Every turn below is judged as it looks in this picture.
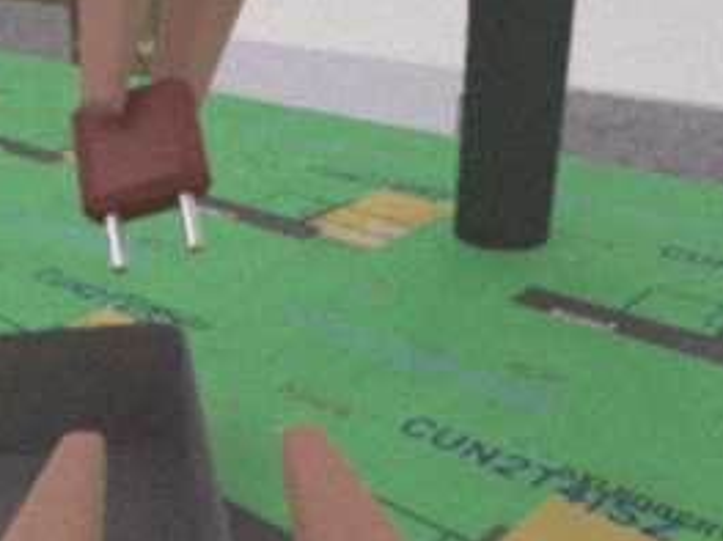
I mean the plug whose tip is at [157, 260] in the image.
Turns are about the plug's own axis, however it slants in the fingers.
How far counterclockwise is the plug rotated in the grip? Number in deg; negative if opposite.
-22
